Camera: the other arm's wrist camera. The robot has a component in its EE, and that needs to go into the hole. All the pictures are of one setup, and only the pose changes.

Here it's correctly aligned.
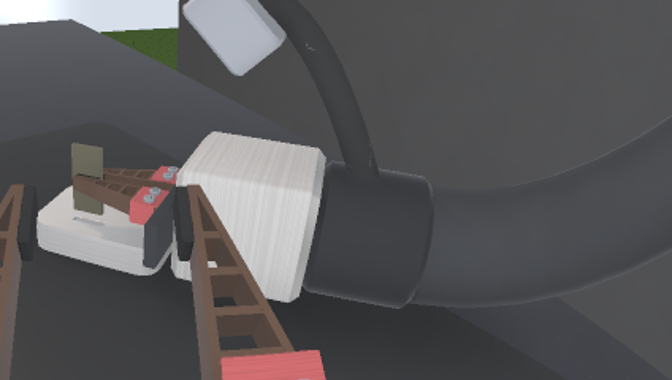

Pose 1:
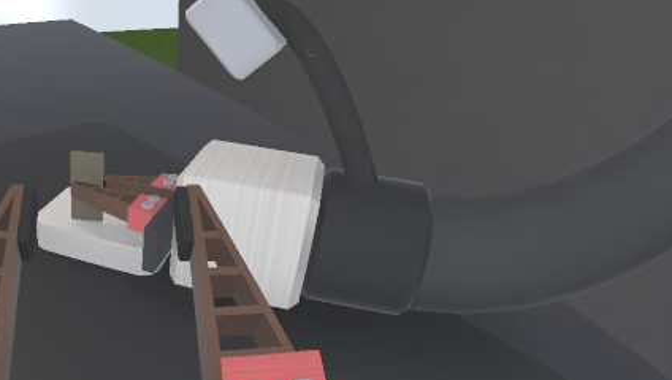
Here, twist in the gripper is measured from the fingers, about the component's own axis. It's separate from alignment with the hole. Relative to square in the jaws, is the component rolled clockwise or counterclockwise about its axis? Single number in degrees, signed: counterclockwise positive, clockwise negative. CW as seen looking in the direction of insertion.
15.4
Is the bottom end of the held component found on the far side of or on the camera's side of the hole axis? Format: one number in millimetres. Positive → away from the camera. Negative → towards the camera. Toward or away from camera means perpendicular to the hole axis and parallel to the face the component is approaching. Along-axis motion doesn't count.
-2
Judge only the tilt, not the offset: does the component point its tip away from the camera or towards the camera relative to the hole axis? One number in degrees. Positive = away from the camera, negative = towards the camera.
-2.7
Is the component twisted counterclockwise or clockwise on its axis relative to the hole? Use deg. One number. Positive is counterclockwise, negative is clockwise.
15.4
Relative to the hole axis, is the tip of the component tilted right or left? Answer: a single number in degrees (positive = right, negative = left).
-1.2
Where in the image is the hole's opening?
(88, 221)

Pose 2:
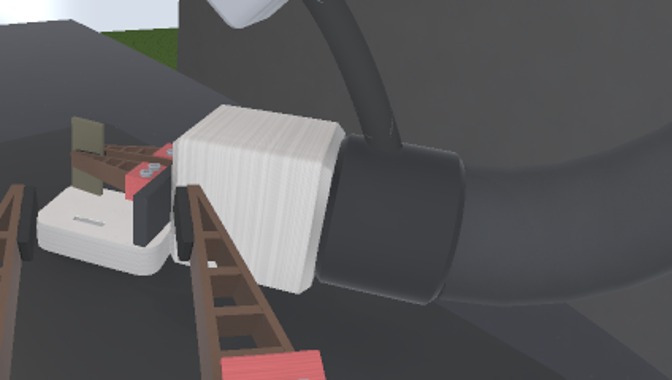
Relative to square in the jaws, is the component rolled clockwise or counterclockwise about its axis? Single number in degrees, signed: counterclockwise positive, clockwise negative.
-0.9
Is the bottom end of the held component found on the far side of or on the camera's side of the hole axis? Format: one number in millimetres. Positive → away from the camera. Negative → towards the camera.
-10
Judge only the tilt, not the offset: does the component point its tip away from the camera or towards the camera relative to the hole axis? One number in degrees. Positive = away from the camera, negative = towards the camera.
2.9
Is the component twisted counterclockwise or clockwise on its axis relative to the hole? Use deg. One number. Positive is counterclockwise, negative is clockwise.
-6.5
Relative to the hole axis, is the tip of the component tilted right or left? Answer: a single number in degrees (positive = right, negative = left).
-1.3
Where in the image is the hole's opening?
(88, 221)

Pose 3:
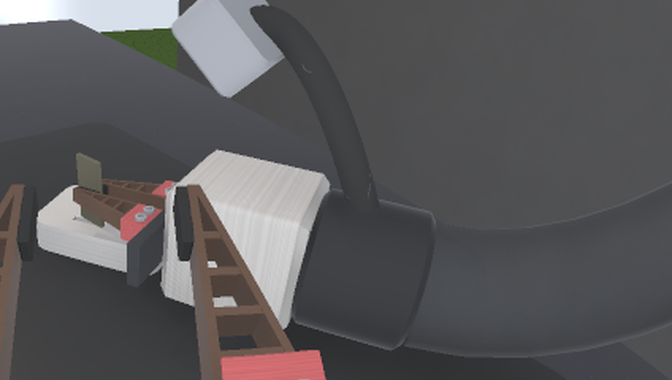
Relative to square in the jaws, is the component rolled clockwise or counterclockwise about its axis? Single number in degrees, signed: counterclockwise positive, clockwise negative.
-16.1
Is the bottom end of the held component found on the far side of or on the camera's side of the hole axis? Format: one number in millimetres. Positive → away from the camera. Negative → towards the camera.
-1
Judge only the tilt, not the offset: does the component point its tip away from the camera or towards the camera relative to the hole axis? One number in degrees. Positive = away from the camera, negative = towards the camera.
1.4
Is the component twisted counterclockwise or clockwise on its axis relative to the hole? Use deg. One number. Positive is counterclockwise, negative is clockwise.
-23.5
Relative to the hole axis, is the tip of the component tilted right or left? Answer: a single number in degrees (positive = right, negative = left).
2.5
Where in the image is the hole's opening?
(88, 221)

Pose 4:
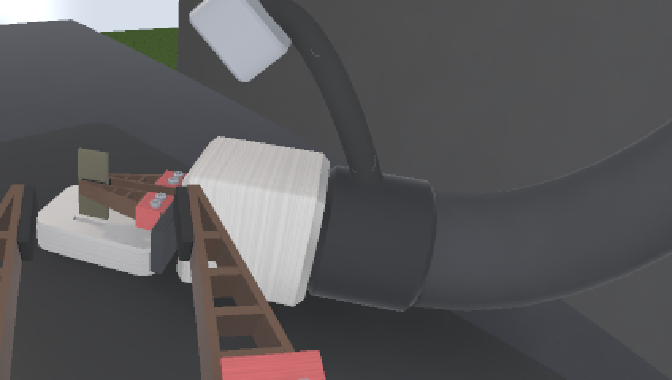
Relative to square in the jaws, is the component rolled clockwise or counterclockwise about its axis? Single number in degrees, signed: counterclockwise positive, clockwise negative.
0.0
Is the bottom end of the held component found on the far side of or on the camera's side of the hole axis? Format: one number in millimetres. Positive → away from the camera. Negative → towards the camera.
0
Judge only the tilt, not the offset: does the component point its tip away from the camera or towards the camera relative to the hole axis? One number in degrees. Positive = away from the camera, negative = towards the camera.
-0.1
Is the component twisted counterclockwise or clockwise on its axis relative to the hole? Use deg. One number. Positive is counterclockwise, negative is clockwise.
0.0
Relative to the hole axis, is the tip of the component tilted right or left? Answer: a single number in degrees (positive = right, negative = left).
-0.2
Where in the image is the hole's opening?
(88, 221)

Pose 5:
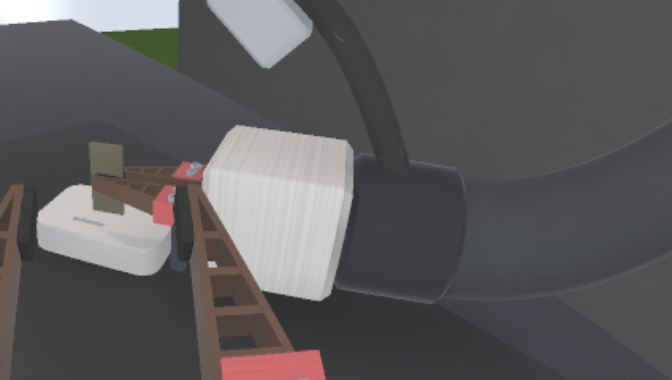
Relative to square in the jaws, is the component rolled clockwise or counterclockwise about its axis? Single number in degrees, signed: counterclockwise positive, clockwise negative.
2.8
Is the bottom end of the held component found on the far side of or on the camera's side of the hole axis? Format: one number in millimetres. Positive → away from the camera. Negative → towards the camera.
-9
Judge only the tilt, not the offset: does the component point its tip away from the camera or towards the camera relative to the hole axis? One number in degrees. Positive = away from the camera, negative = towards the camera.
1.0
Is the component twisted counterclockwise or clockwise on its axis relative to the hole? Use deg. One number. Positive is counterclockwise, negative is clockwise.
2.8
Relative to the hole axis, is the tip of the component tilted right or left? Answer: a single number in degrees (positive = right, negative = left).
1.9
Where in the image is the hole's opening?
(88, 221)

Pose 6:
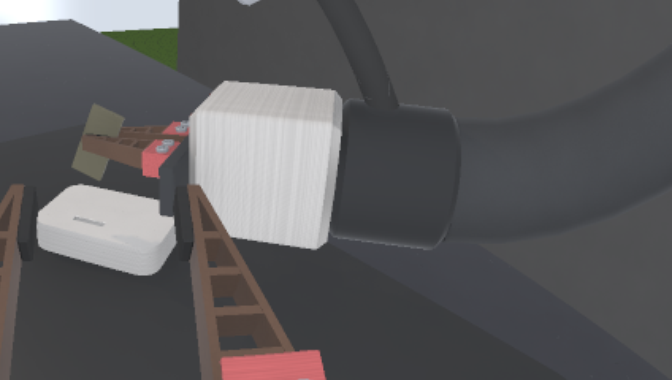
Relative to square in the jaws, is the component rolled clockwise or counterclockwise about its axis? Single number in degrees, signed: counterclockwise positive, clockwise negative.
5.3
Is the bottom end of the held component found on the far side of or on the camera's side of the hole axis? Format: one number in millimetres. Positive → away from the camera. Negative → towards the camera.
2
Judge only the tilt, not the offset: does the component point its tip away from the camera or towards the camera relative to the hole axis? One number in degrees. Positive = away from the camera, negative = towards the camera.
9.0
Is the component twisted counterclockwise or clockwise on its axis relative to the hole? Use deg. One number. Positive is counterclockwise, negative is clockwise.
5.4
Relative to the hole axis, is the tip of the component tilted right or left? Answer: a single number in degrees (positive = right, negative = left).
-17.8
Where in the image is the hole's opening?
(88, 221)

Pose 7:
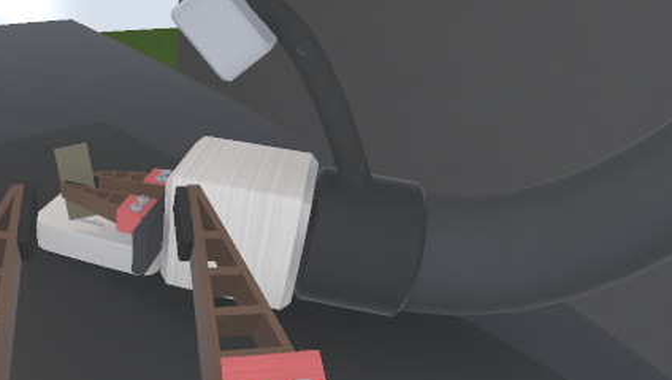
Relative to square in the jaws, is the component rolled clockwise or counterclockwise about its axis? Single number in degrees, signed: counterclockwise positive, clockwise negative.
29.3
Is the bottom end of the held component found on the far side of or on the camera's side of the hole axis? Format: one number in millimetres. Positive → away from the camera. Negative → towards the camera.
-7
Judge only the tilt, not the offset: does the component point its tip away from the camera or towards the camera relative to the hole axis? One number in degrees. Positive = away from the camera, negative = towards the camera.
-14.1
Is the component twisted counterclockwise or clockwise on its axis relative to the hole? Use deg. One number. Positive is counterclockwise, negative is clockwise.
28.3
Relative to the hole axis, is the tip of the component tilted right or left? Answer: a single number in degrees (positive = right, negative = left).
10.1
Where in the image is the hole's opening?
(88, 221)
